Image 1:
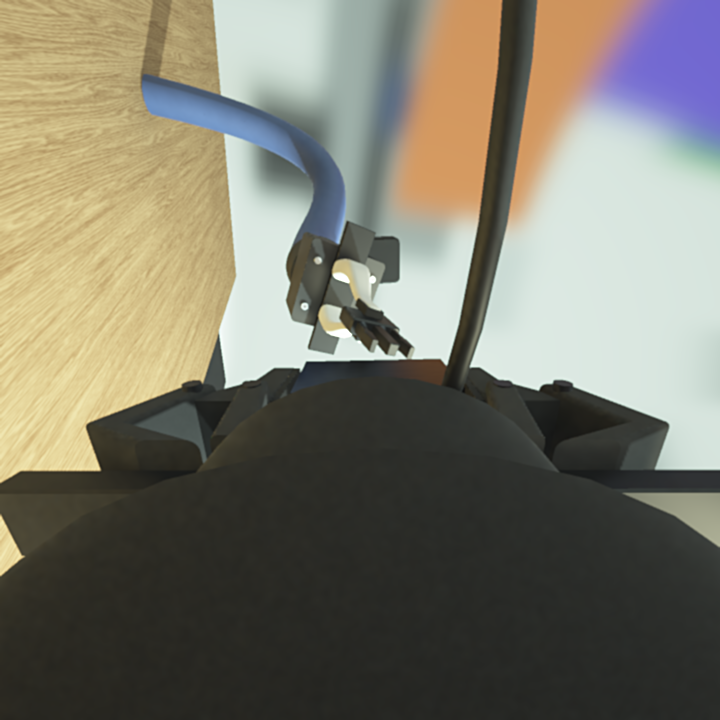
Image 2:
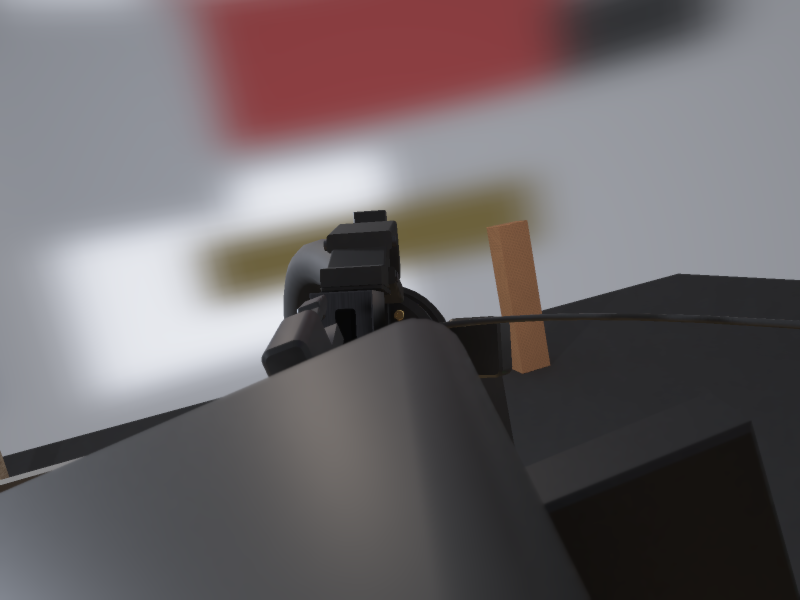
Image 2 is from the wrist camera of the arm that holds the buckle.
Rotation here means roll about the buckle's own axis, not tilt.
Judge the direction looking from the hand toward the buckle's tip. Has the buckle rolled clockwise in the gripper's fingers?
Yes
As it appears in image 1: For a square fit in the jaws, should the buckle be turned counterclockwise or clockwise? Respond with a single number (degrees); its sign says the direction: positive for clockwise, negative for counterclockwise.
3
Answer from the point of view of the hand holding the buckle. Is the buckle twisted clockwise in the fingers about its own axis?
Yes
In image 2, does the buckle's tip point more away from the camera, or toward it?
Away
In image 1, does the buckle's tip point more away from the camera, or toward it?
Toward
